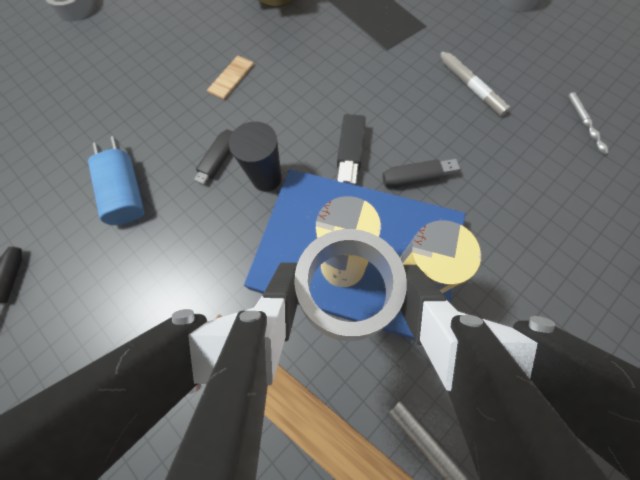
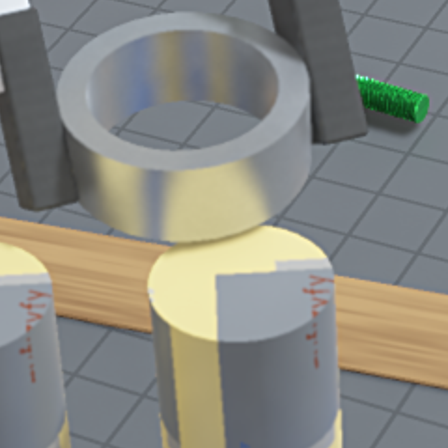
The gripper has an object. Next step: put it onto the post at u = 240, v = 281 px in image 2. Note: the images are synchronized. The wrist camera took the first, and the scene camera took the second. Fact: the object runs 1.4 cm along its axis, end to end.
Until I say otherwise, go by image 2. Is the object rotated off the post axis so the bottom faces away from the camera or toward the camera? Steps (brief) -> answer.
If it were straight, the object would be seen about 54° from end-on
It's seen about 50° from end-on
Its top leans 54 - 50 = 4° toward the camera, so its bottom points away from the camera
Answer: Away
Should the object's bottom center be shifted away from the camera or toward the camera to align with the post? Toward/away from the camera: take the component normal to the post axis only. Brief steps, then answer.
Image 2: bottom at (187, 160), post at (240, 281)
Image 1: bottom at (347, 289), post at (348, 224)
Let g be the gap along the axis, d the offset away from image 2's camera, and s the offset to the right in image 2
s ≈ -6.3 mm
In image 2 it looks 18.2 mm out along the axis: 0.78 g + 0.63 d + 0.01 s = 18.2
In image 1 it looks -23.4 mm out along the axis: 0.4 g - 0.91 d + 0.12 s = -23.4
Solving: g = 2.4 mm, d = 26.0 mm
Answer: Toward
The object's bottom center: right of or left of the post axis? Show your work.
Bottom at (187, 160), post at (240, 281)
Gap along the axis ≈ 2.5 mm
Pushed straight on, it lands at (188, 173)
Its miss has a component of 44.2 px left
Scale that way ≈ 7.02 px/mm
Offset = 44.2 / 7.02 = 6.3 mm
Answer: Left
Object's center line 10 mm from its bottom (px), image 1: (349, 281)
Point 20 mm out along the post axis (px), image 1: (351, 201)
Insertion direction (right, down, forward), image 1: [0.03, 0.33, 0.94]
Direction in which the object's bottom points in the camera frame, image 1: [0.02, 0.39, 0.92]
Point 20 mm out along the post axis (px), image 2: (232, 166)
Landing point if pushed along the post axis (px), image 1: (347, 291)
